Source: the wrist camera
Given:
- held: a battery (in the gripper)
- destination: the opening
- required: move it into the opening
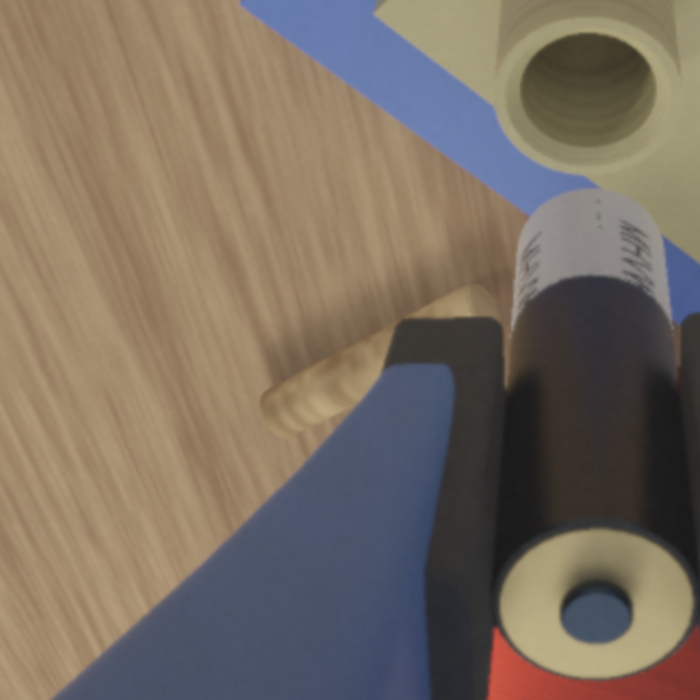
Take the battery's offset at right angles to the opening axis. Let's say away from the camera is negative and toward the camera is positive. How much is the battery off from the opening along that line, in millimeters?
-4.1 mm
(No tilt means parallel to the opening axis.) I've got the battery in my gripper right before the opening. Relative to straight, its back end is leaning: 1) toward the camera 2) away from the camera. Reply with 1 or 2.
1
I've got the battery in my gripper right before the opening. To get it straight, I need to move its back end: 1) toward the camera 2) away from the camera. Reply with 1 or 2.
2
